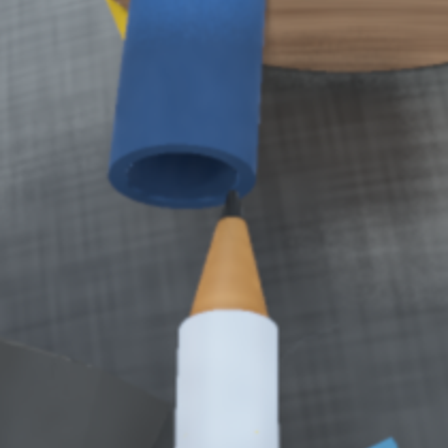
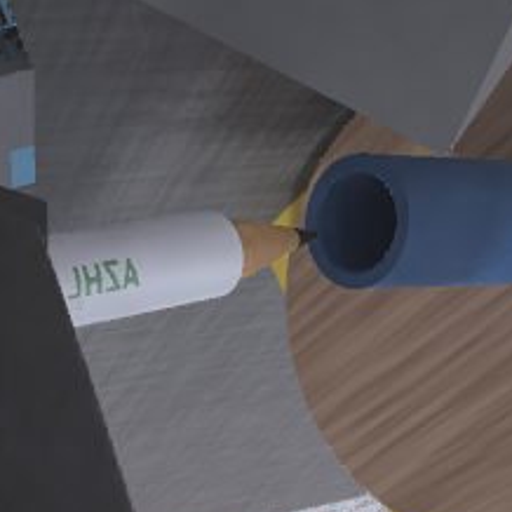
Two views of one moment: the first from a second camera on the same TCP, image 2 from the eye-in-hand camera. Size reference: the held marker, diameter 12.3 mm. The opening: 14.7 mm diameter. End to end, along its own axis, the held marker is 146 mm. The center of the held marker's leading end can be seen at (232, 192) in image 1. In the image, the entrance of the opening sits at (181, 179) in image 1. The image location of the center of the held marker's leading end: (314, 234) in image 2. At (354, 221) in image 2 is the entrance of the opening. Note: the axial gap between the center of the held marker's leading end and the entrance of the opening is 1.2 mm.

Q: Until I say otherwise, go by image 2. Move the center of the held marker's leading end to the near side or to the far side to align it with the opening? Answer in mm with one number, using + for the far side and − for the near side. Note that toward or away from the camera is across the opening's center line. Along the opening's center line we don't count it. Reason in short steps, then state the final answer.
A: Image 2: leading end at (314, 234), opening at (354, 221)
Image 1: leading end at (232, 192), opening at (181, 179)
Let g be the gap along the axis, d the offset away from image 2's camera, and s the offset downward in image 2
s ≈ 2.0 mm
In image 2 it looks 5.8 mm out along the axis: 0.68 g + 0.73 d - 0.01 s = 5.8
In image 1 it looks 7.0 mm across the axis (right is positive): 0.92 d + 0.39 s = 7.0
Solving: g = 1.3 mm, d = 6.8 mm
Answer: -6.8
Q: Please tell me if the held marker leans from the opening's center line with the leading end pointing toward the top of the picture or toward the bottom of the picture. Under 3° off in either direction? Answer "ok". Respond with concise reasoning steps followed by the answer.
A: Leading end at (314, 234)
30 mm back along its center line: (163, 262)
If it were straight, that would be at (155, 234)
The difference has a component of 27.9 px toward the bottom of the picture
At about 7.3 px/mm, that's 27.9 / 7.3 = 3.8 mm
Its rear end leans asin(3.8 / 30) = 7° that way, so its leading end points toward the top of the picture
Answer: up
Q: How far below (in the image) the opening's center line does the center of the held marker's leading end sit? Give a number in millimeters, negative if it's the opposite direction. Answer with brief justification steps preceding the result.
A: Leading end at (314, 234), opening at (354, 221)
Gap along the axis ≈ 1.2 mm
Pushed straight in, it lands at (320, 234)
Its miss has a component of 13.5 px toward the bottom of the picture
Scale that way ≈ 6.75 px/mm
Offset = 13.5 / 6.75 = 2.0 mm
Answer: 2.0
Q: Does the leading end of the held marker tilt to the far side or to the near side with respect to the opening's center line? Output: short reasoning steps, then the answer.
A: Leading end at (314, 234)
30 mm back along its center line: (163, 262)
If it were straight, that would be at (155, 234)
The difference has a component of 7.2 px to the near side
At about 4.5 px/mm, that's 7.2 / 4.5 = 1.6 mm
Its rear end leans asin(1.6 / 30) = 3° that way, so its leading end points to the far side
Answer: far side
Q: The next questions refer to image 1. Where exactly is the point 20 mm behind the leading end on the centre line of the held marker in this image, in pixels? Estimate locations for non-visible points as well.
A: (228, 323)
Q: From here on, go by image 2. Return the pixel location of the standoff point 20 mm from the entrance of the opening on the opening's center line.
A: (250, 220)
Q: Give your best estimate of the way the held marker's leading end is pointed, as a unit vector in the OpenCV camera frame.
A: [0.83, -0.17, 0.53]
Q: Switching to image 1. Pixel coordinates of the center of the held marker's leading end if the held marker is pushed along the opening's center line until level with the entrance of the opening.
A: (233, 184)
